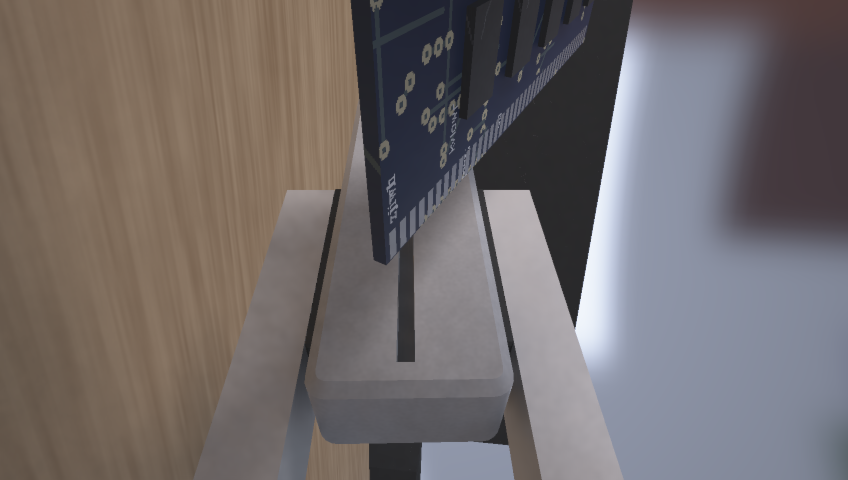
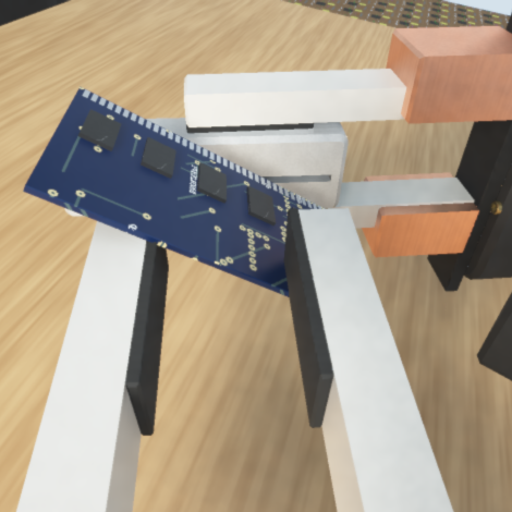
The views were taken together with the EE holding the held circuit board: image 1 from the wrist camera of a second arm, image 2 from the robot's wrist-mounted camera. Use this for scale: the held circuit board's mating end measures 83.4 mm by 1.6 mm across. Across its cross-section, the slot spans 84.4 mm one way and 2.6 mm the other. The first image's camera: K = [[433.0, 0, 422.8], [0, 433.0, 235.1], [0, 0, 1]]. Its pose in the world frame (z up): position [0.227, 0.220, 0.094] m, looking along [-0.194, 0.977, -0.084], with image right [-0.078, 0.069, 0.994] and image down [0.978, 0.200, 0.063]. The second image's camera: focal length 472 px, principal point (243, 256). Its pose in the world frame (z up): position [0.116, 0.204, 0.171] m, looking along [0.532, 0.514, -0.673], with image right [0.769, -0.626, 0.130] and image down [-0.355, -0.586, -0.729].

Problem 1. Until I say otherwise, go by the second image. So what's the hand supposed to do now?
Twist the held circuit board 30.8 degrees counterclockwise, as seen from its back end. Shift the held circuit board 7 mm left and 19 mm farther from the camera. Then push it straight in.
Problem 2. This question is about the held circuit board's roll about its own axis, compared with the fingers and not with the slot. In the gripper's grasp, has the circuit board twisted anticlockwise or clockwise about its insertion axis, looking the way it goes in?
Clockwise
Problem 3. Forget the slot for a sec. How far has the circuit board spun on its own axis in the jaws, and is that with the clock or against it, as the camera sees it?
30.8 degrees with the clock
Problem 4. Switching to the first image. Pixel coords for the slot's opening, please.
(406, 184)
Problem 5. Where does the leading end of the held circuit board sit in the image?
(517, 110)
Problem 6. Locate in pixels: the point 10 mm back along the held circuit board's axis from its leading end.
(528, 49)
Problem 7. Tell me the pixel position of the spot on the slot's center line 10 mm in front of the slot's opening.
(406, 143)
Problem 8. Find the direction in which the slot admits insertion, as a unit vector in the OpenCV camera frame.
[-0.02, 0.74, 0.67]
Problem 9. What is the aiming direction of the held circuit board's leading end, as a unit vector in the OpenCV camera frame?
[-0.01, 0.75, 0.66]
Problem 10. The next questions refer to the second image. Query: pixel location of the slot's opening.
(205, 181)
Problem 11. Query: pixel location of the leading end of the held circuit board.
(229, 163)
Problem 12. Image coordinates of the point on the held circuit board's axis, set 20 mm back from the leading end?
(230, 205)
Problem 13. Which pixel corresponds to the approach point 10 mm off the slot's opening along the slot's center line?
(204, 198)
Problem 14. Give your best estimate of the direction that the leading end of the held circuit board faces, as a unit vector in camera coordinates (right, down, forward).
[-0.04, -0.67, 0.75]
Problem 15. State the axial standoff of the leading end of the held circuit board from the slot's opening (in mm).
21
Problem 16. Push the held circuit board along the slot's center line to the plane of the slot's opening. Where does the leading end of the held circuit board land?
(227, 128)
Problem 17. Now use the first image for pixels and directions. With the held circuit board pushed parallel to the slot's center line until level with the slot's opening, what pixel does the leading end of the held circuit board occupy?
(500, 207)
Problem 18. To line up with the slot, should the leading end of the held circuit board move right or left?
Left
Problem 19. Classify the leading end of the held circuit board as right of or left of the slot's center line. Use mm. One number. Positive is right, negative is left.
20
